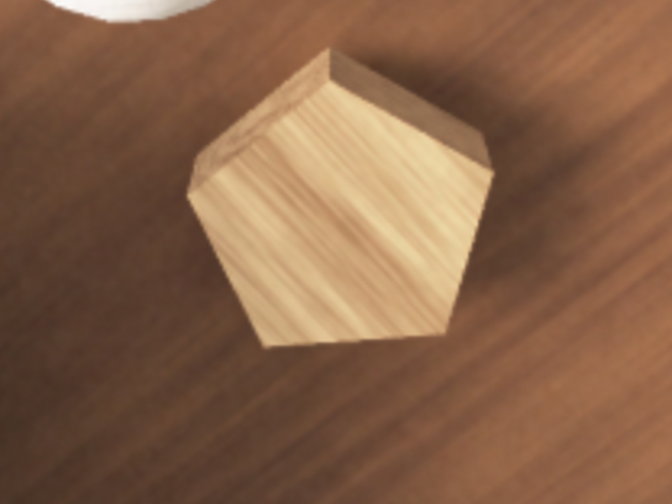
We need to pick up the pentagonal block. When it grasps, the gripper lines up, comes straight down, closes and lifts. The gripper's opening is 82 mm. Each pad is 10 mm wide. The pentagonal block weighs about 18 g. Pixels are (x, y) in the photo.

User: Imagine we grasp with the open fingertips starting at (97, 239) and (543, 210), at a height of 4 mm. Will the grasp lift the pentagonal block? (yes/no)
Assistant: yes
